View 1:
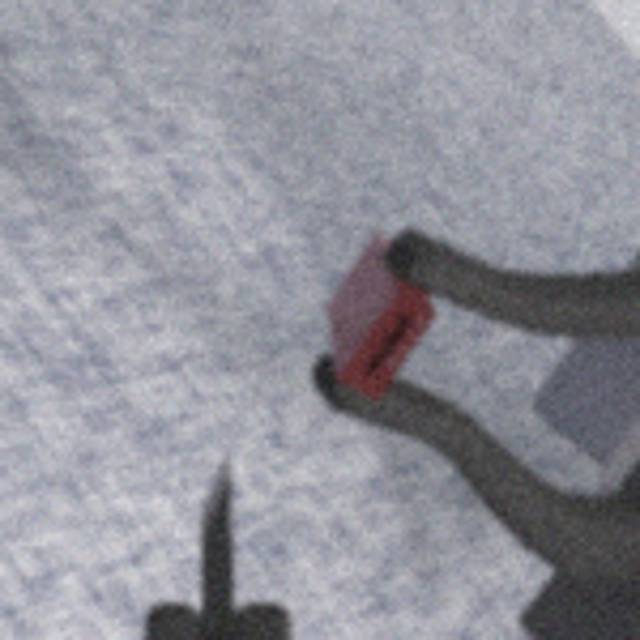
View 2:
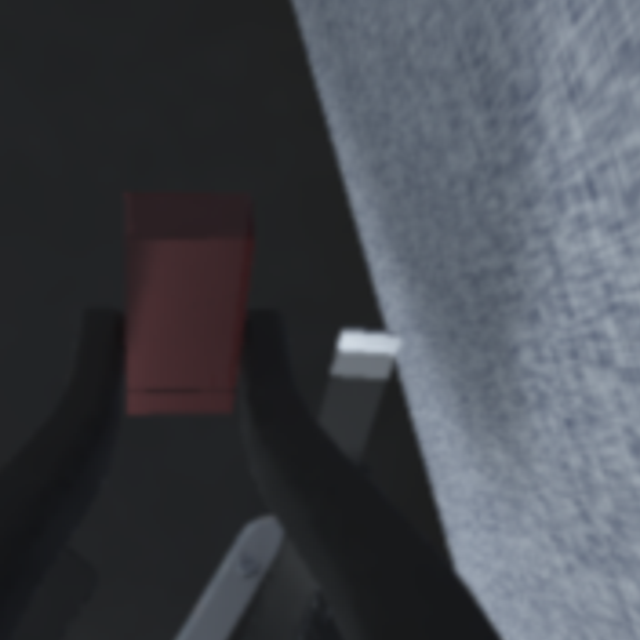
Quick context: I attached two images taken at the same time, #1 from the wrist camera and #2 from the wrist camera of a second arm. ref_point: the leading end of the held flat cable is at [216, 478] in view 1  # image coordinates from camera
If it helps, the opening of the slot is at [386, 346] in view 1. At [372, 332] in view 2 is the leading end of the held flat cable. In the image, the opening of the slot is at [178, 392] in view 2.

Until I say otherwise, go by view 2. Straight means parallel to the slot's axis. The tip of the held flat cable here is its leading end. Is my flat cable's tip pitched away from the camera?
Yes.
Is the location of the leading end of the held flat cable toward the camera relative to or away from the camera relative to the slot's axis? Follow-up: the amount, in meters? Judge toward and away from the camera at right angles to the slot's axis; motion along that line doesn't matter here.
away, 0.0139 m
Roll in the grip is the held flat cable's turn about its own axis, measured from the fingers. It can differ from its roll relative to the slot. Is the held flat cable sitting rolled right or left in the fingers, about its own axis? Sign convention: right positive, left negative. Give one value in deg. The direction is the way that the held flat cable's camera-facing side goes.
27
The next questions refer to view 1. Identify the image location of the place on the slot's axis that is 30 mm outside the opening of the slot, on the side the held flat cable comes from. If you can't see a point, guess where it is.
[410, 428]
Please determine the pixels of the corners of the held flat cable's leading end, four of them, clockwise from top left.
[227, 451], [231, 453], [205, 504], [200, 502]
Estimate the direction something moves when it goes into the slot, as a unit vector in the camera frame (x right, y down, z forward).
[0.03, -0.45, 0.89]
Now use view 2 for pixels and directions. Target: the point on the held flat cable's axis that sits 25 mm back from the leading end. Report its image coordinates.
[342, 431]
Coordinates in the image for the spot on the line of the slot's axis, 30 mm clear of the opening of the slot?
[172, 498]
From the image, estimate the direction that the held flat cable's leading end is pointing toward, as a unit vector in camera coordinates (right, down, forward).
[0.04, -0.57, -0.82]
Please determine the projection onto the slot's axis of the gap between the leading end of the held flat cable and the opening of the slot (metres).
0.0004 m
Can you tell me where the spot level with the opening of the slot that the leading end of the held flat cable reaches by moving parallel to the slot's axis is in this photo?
[372, 330]
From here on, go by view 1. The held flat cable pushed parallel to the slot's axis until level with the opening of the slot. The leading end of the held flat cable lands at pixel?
[216, 477]
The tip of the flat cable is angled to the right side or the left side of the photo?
It is angled to the left side.
